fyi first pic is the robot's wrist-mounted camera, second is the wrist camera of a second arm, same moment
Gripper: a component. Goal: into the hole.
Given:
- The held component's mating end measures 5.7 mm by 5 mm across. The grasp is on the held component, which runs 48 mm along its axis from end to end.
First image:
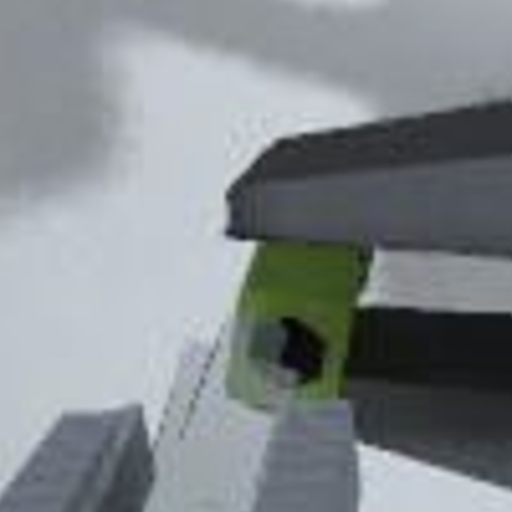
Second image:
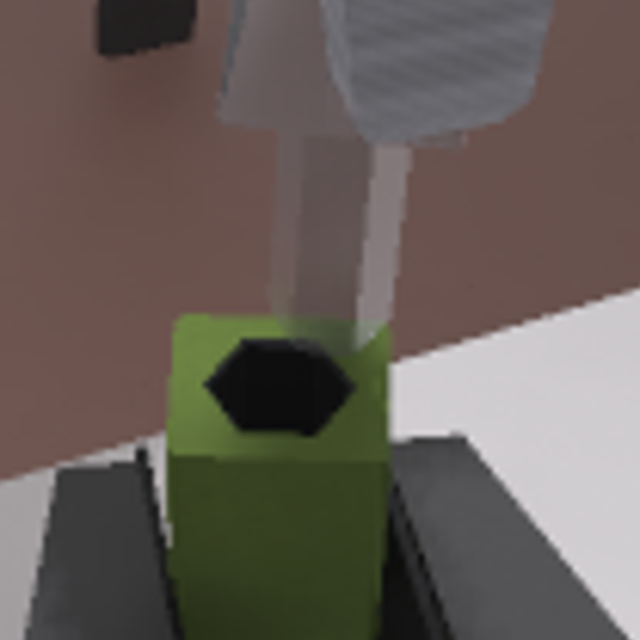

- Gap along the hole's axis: 1.6 mm
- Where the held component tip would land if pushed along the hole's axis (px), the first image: (257, 324)
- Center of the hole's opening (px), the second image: (279, 386)
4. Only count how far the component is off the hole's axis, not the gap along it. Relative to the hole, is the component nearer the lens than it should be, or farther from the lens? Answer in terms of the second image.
Farther
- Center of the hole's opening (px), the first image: (287, 354)
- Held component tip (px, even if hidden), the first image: (255, 333)
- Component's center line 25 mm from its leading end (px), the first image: (201, 482)
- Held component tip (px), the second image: (327, 323)
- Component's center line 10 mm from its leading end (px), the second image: (341, 165)
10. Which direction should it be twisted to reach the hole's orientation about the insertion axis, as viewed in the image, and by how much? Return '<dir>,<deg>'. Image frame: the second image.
counterclockwise,7
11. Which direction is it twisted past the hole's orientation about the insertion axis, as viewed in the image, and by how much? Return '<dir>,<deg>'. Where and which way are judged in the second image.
clockwise,7
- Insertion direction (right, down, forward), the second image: [0.13, 0.70, 0.70]
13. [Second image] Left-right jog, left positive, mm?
2.1 mm
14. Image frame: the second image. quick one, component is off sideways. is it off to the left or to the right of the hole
to the right
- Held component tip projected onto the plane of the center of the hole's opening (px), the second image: (326, 346)
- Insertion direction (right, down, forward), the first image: [0.00, -0.44, 0.90]
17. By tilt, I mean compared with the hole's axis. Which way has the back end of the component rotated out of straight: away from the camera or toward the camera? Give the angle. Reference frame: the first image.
Toward the camera, 2°
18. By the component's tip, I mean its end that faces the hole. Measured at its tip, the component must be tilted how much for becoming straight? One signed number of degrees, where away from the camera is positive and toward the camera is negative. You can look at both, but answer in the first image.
-2°
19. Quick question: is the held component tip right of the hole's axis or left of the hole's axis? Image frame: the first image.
Left
